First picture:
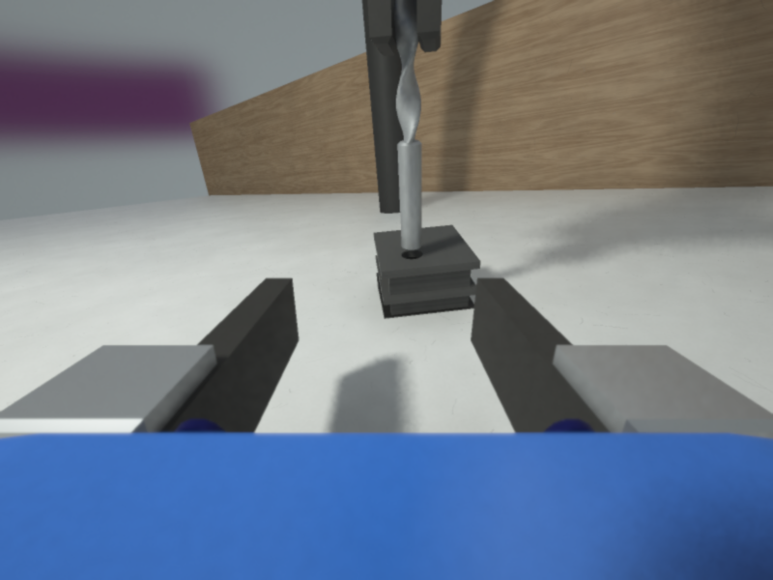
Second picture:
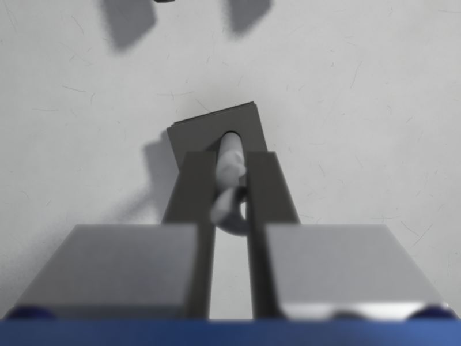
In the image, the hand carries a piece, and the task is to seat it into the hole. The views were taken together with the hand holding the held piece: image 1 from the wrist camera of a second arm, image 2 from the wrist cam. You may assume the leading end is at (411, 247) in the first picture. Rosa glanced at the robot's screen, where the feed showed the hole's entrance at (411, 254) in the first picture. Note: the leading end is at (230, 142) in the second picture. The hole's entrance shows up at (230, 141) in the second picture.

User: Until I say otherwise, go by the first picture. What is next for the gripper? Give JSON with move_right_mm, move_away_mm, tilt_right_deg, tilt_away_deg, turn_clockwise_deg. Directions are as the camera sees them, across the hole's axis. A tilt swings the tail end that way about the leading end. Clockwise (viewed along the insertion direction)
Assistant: {"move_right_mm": 0.0, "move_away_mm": 0.0, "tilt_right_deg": 0, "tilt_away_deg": 0, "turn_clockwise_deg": 0}
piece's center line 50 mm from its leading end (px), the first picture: (409, 133)
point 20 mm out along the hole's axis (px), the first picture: (411, 214)
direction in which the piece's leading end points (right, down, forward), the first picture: [0.06, 0.84, 0.54]
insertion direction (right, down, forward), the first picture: [0.06, 0.84, 0.54]
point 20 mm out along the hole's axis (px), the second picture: (230, 148)
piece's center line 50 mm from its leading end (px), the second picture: (230, 164)
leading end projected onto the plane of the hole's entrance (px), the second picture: (230, 141)
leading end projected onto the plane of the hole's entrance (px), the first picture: (411, 254)
